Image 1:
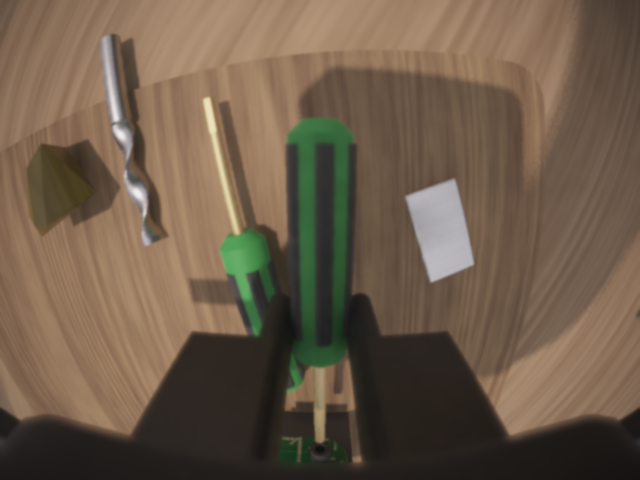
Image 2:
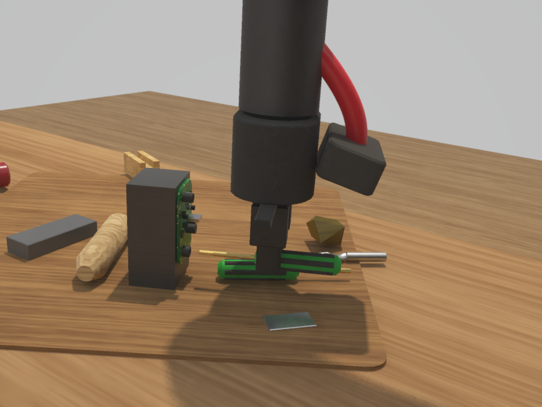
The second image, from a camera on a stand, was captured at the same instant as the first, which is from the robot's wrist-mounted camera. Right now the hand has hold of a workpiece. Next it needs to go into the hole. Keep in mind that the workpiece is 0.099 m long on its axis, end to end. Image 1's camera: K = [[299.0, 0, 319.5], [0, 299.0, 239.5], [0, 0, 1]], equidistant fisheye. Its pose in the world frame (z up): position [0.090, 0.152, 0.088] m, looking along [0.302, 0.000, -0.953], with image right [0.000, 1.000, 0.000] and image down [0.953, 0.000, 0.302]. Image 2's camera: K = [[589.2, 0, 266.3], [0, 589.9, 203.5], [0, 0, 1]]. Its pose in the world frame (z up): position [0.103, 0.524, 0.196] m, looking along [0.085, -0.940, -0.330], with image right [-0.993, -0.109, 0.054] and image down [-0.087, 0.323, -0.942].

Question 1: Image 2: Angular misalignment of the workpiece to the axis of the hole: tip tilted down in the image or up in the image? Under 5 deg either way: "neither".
neither
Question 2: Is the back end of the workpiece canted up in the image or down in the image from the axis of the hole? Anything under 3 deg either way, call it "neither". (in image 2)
neither
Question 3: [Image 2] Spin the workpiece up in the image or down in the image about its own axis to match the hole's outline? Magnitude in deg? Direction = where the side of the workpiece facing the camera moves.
Unclear from this view: probably between 4.0 deg up and 26.0 deg down. A closer look or another angle would help.
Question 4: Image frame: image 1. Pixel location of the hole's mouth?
(320, 448)
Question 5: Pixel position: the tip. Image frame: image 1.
(319, 439)
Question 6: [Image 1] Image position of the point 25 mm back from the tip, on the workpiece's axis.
(319, 394)
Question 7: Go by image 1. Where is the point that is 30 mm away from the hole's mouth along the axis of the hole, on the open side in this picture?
(320, 397)
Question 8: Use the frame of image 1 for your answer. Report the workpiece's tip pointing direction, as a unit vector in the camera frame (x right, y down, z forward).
[0.00, 0.95, 0.30]
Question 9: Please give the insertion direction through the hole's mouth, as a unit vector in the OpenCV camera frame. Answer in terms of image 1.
[0.00, 0.95, 0.30]
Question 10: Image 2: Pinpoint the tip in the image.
(199, 252)
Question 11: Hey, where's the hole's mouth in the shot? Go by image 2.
(190, 251)
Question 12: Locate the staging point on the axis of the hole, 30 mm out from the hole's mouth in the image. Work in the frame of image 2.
(232, 255)
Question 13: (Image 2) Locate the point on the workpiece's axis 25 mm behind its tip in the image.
(234, 255)
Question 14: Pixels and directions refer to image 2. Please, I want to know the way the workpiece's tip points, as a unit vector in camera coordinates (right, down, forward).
[-0.99, -0.09, 0.09]
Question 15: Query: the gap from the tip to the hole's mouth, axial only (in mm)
7
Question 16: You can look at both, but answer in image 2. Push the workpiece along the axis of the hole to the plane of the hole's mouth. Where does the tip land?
(190, 251)
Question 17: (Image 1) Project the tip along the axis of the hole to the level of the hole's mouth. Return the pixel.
(319, 449)
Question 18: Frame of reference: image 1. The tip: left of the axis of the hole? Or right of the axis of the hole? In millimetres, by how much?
0 mm
